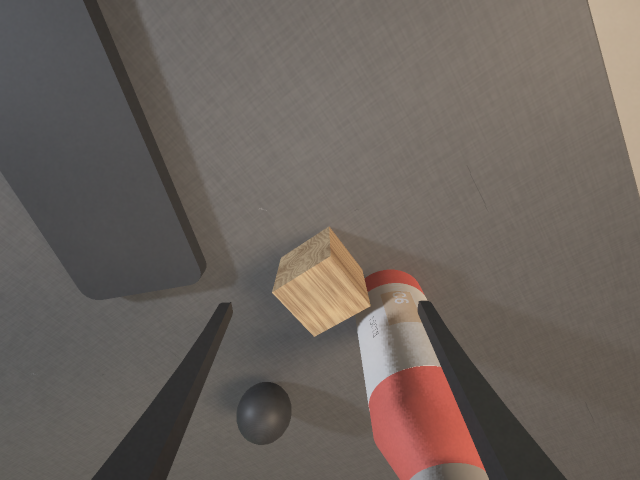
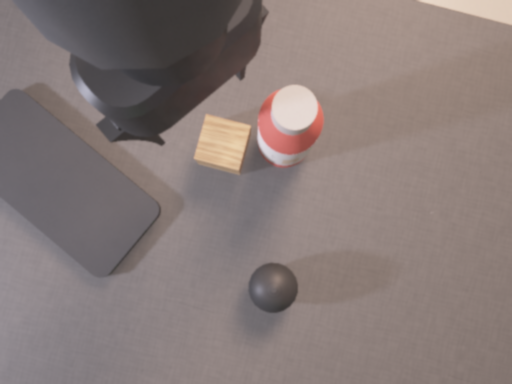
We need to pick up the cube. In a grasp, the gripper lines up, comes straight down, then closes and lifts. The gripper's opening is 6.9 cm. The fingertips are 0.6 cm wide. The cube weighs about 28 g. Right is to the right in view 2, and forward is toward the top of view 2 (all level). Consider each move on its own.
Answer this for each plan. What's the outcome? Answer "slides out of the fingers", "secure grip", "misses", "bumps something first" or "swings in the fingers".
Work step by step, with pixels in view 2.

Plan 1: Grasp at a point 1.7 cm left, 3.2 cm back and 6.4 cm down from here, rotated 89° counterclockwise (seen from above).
Open fingertips: [161, 133] and [214, 197]
Their height above the table: 0.6 cm
Way in: clear.
Between the pads: nothing. They close 0.5 cm to the side of it.
Answer: misses

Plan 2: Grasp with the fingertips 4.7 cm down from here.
Open fingertips: [173, 150] and [240, 95]
Their height above the table: 2.2 cm
Way in: clear.
The fingers overlap it by 1.3 cm from their tips.
They meet a corner or a slope.
That's too steep for friction to hold.
Answer: slides out of the fingers
